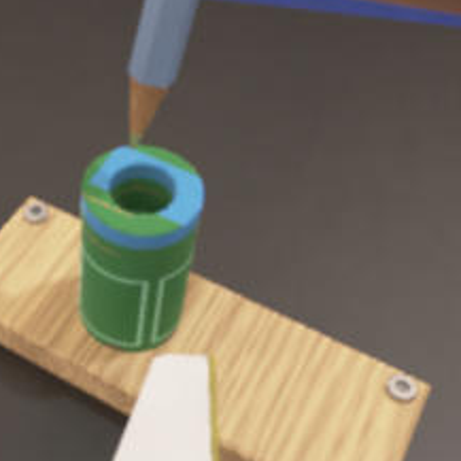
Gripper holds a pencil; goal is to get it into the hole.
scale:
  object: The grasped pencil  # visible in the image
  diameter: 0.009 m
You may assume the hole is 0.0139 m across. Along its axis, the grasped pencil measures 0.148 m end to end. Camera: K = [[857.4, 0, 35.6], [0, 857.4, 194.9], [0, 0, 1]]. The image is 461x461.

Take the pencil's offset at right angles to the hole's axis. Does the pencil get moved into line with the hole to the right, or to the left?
right
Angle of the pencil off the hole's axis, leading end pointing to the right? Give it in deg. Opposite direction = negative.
-9
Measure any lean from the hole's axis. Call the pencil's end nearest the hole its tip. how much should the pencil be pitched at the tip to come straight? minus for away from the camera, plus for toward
-15°
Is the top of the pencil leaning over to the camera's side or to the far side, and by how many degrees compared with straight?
To the far side, 15 degrees.
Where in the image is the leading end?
[131, 149]
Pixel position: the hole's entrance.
[142, 187]
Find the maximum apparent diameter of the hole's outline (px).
68 px
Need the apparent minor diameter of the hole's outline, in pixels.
50 px
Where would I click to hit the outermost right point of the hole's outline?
[176, 190]
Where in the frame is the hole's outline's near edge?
[140, 213]
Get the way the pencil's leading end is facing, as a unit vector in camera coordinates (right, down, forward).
[-0.16, 0.81, 0.56]
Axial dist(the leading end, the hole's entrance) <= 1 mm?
no
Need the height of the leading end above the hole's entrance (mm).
11 mm
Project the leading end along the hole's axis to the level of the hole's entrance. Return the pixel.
[128, 187]
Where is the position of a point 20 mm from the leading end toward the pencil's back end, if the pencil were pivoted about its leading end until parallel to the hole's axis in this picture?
[138, 70]
